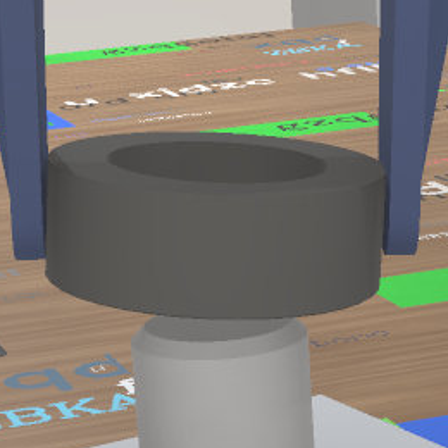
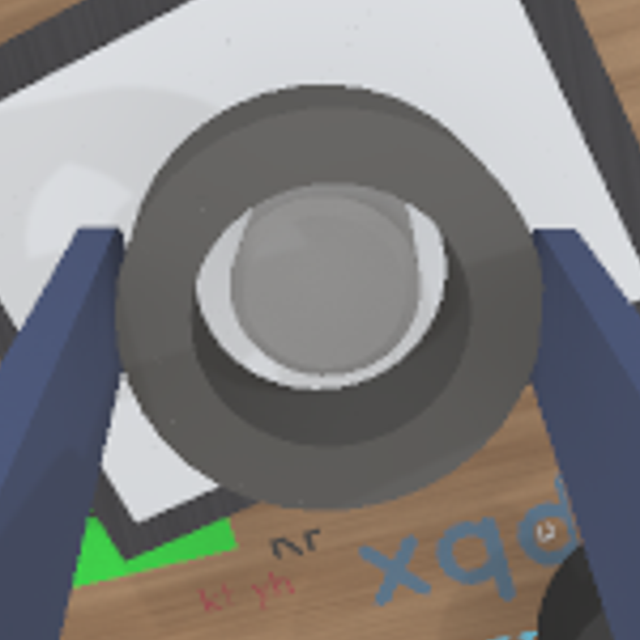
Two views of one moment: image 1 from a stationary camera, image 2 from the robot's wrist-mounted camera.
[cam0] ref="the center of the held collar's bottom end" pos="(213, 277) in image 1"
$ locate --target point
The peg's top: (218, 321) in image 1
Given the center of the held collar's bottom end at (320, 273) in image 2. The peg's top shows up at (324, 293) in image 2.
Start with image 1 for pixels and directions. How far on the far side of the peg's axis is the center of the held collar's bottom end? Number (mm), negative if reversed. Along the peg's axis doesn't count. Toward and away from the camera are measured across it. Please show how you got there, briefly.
Image 1: leading end at (213, 277), peg at (218, 321)
Image 2: leading end at (320, 273), peg at (324, 293)
Let g be the gap along the axis, d the offset away from image 1's camera, and s the offset to the right in image 1
s ≈ -0.3 mm
In image 1 it looks 6.2 mm out along the axis: 0.97 g + 0.26 d = 6.2
In image 2 it looks -2.3 mm out along the axis: 0.32 g - 0.94 d - 0.07 s = -2.3
Solving: g = 5.3 mm, d = 4.3 mm
=> 4.3
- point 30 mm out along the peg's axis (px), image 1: (203, 109)
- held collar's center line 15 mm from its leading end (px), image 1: (217, 172)
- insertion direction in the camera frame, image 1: [0.06, 0.97, 0.23]
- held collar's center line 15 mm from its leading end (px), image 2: (330, 314)
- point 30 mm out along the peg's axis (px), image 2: (315, 384)
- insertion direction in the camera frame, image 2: [0.05, -0.28, 0.96]
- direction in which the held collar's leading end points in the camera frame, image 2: [-0.05, -0.28, 0.96]
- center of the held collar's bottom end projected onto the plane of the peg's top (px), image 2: (322, 261)
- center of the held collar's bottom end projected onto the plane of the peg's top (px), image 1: (215, 313)
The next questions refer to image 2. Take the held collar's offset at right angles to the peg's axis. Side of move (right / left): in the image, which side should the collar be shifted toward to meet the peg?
Right
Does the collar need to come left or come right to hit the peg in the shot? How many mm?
Right, 0.7 mm
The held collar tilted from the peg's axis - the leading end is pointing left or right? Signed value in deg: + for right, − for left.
-6
